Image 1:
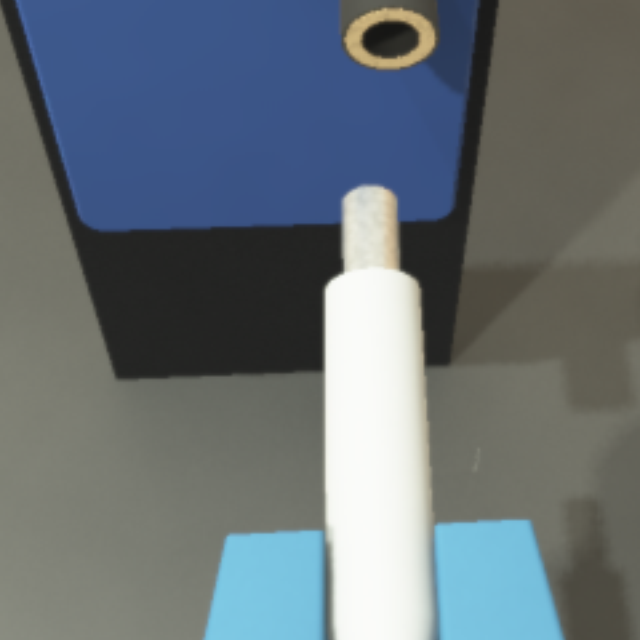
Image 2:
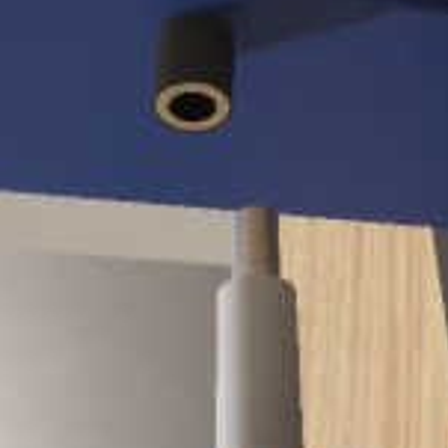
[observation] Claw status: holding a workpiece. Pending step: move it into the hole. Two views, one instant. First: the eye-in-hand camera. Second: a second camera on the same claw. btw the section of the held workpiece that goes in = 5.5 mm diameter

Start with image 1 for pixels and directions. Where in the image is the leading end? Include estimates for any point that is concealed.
(369, 195)

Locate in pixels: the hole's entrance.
(390, 39)

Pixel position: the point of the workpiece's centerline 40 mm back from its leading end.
(382, 614)

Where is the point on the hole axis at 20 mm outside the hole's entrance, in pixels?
(401, 201)

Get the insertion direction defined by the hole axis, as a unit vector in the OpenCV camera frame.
[-0.07, -0.75, 0.66]

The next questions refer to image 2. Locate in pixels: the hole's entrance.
(192, 106)

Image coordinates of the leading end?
(255, 212)

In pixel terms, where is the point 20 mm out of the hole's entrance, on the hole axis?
(186, 242)

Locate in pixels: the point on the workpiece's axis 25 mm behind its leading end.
(259, 412)

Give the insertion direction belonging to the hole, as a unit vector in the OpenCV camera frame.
[-0.05, -0.75, 0.66]

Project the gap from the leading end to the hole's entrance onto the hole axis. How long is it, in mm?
13.5 mm

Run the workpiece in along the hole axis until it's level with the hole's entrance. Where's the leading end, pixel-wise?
(255, 126)

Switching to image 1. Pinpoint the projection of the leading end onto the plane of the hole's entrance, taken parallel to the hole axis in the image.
(364, 91)

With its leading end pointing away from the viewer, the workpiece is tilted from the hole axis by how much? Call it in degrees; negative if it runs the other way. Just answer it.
-1

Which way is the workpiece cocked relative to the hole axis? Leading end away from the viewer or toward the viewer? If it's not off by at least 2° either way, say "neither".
neither

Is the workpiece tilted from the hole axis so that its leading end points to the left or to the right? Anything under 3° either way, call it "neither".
neither

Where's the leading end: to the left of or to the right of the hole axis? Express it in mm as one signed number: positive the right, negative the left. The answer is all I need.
-3.0

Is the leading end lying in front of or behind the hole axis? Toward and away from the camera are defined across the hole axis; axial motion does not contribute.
Behind

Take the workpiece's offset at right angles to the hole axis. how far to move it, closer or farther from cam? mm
closer, 8.4 mm

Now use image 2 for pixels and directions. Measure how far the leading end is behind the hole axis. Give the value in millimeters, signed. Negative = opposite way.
3.8

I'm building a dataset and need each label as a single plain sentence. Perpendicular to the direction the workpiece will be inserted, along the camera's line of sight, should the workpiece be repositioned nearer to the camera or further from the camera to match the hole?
It should be repositioned nearer to the camera.
